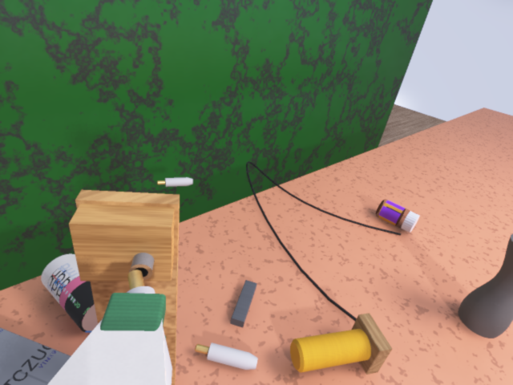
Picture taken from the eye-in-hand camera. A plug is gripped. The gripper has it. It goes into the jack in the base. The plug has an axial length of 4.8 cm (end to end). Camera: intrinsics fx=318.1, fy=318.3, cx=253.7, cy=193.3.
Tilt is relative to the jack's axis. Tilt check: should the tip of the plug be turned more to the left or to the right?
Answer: right
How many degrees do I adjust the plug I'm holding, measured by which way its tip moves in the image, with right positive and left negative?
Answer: 18.8°
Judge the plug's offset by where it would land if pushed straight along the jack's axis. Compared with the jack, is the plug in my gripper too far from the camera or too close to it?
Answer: It's too close to the camera.
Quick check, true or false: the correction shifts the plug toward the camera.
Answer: False
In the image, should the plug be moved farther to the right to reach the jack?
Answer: Yes
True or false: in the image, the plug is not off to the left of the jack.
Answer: False
